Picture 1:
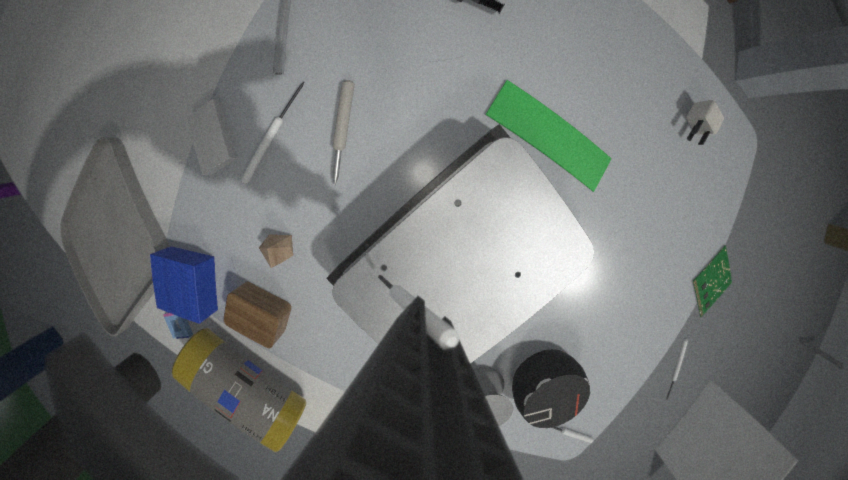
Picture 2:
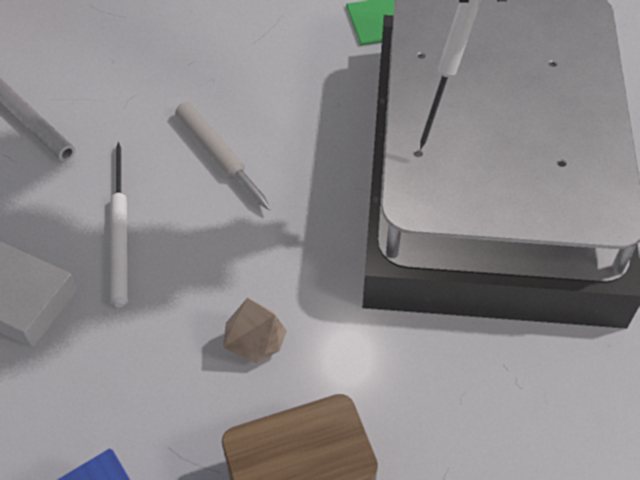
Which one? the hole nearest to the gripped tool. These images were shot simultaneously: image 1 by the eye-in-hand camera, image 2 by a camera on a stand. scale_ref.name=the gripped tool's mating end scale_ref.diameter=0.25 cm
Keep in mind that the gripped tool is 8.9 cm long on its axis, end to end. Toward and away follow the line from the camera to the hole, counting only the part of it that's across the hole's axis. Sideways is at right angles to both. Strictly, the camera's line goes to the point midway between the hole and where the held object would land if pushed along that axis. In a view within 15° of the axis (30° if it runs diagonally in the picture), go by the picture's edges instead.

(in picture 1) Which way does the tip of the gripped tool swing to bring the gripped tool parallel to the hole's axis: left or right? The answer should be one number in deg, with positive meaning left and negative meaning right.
-18

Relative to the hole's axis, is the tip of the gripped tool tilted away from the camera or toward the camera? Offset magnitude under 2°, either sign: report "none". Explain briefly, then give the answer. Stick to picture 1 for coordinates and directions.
Tip at (378, 275)
50 mm back along its center line: (408, 303)
If it were straight, that would be at (361, 314)
The difference has a component of 24.6 px toward the camera
At about 2.21 px/mm, that's 24.6 / 2.21 = 11.1 mm
Its back end leans asin(11.1 / 50) = 13° that way, so its tip points away from the camera
Final answer: away

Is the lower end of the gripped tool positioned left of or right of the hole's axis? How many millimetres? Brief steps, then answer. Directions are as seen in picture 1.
Tip at (378, 275), hole at (383, 267)
Gap along the axis ≈ 5.8 mm
Pushed straight in, it lands at (380, 272)
Its miss has a component of 1.7 px left
Scale that way ≈ 1.76 px/mm
Offset = 1.7 / 1.76 = 1.0 mm
Final answer: left, 1.0 mm

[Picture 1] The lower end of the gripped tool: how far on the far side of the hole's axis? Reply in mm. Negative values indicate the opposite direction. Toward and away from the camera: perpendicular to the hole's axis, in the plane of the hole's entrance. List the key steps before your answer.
Picture 1: tip at (378, 275), hole at (383, 267)
Picture 2: tip at (420, 150), hole at (417, 153)
Let g be the gap along the axis, d the offset away from picture 1's camera, and s the offset to the right in picture 1
s ≈ -0.9 mm
In picture 1 it looks 5.0 mm out along the axis: 0.32 g + 0.95 d + 0.01 s = 5.0
In picture 2 it looks 1.4 mm out along the axis: 0.67 g - 0.66 d + 0.36 s = 1.4
Solving: g = 5.8 mm, d = 3.3 mm
Final answer: 3.3
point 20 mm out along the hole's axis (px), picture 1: (378, 279)
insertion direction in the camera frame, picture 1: [0.00, -0.21, 0.98]
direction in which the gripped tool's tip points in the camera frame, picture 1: [-0.38, -0.12, 0.92]
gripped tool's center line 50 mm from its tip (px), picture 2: (461, 27)
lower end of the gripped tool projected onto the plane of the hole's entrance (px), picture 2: (418, 160)

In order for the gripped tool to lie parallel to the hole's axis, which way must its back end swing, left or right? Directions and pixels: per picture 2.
left

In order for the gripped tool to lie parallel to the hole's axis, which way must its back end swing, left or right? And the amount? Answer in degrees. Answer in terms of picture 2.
left, 10°
